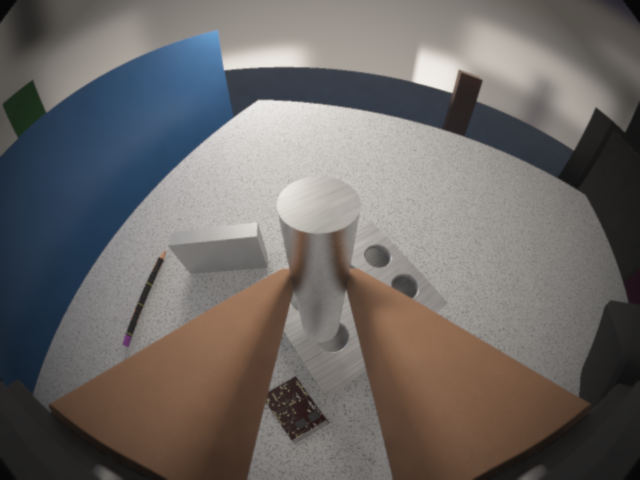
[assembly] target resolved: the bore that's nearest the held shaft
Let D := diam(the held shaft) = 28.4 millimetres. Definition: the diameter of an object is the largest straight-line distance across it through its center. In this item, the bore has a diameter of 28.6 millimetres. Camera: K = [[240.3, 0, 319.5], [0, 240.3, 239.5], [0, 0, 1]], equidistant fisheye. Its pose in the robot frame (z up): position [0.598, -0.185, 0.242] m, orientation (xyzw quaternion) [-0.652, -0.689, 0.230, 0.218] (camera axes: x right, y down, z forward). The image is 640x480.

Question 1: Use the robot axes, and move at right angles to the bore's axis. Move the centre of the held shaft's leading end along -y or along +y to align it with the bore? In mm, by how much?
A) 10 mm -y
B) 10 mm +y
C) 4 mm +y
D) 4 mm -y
B
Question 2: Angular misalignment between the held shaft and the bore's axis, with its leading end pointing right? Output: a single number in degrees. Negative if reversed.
0
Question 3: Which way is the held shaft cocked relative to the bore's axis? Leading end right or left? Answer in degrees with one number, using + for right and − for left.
0
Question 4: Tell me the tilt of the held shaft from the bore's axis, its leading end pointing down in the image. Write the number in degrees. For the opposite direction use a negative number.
2
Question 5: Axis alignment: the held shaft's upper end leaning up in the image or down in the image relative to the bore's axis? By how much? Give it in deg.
2 degrees up
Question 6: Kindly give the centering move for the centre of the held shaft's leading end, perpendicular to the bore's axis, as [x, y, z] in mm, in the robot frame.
[2.3, 10.5, 0.0]
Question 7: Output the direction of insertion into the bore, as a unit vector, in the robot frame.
[0.00, 0.00, -1.00]
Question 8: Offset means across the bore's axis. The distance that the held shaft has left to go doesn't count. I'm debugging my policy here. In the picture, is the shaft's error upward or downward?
Upward
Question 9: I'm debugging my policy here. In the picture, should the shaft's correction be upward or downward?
Downward
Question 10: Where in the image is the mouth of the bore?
(332, 336)
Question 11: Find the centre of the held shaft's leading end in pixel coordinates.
(320, 325)
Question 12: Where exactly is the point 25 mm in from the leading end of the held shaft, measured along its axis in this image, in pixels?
(320, 314)
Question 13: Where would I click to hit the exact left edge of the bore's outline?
(316, 336)
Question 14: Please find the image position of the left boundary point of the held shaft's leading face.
(302, 325)
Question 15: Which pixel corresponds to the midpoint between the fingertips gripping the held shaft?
(319, 279)
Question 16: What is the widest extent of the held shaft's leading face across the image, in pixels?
36
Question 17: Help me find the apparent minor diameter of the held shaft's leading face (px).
33
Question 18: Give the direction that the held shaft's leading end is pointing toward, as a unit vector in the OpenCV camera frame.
[0.01, 0.62, 0.78]
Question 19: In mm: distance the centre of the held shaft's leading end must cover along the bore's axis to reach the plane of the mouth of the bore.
Unclear when looking along the axis: about 13 to 36 mm. A look from the side would settle it.
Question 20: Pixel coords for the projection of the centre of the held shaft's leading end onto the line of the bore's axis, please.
(333, 328)
